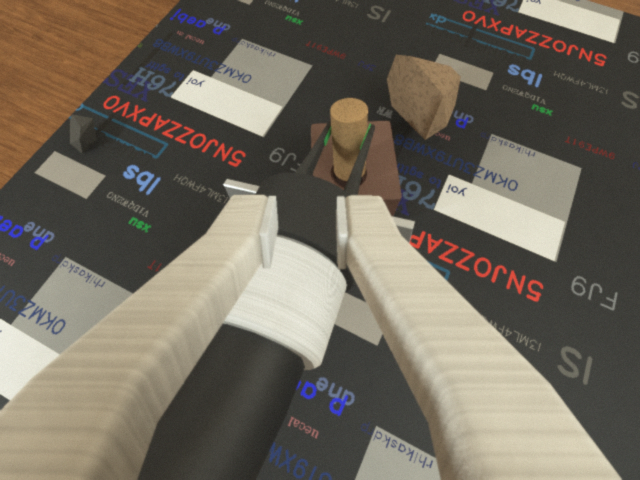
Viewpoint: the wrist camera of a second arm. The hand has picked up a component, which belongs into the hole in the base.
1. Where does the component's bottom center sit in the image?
[349, 169]
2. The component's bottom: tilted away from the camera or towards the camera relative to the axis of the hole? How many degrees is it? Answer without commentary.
Towards, 10°
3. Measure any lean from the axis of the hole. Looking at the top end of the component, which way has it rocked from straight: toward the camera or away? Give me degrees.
Away from the camera, 10°
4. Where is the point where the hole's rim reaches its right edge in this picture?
[364, 174]
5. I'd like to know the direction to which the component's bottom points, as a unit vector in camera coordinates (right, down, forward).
[0.07, 0.54, 0.84]
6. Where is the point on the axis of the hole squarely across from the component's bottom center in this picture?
[349, 170]
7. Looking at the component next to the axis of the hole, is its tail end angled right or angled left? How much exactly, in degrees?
Left, 6°
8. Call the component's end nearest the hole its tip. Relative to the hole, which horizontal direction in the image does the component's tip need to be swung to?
Left
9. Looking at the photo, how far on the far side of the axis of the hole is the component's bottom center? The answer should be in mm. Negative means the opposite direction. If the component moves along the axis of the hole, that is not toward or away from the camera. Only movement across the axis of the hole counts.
1.4
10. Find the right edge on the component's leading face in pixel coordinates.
[365, 170]
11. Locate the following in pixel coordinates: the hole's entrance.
[348, 172]
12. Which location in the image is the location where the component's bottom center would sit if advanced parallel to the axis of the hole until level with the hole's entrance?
[349, 171]
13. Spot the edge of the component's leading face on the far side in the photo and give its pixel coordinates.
[351, 157]
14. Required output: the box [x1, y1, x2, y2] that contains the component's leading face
[334, 157, 365, 181]
